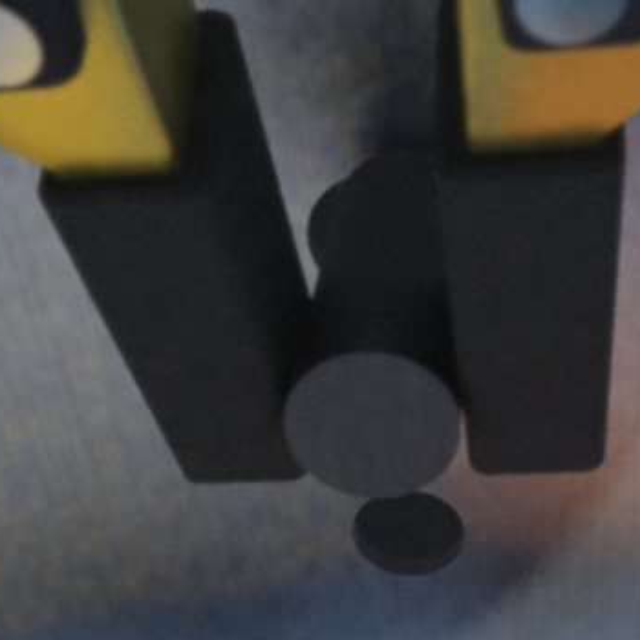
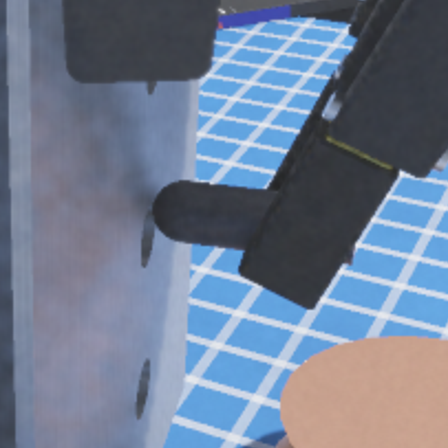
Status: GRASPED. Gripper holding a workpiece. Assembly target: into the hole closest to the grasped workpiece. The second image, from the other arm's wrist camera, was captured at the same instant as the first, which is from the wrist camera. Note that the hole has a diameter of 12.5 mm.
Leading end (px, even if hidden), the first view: (405, 192)
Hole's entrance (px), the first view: (374, 238)
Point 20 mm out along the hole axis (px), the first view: (352, 356)
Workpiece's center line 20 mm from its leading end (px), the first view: (389, 305)
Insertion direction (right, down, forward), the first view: [0.08, -0.66, 0.75]
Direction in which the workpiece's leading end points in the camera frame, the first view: [0.07, -0.65, 0.76]
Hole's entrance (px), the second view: (148, 235)
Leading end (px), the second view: (153, 207)
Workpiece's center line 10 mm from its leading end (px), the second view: (207, 214)
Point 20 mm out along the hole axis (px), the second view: (257, 251)
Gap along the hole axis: 0 mm
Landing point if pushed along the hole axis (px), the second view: (152, 207)
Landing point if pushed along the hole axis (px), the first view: (405, 192)
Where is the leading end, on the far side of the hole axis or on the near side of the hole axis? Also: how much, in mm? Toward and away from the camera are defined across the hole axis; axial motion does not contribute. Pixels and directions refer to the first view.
Near side, 5 mm
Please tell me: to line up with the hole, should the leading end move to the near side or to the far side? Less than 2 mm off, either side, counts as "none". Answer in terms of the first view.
Far side
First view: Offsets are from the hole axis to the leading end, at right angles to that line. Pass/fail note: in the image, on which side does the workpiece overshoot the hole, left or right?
Right
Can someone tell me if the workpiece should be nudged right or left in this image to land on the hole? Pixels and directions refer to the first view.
It should be nudged left.
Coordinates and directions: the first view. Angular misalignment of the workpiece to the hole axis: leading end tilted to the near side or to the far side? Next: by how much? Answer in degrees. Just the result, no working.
Far side, 0.6 deg
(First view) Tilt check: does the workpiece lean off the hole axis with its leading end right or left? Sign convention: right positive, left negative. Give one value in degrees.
-0.3
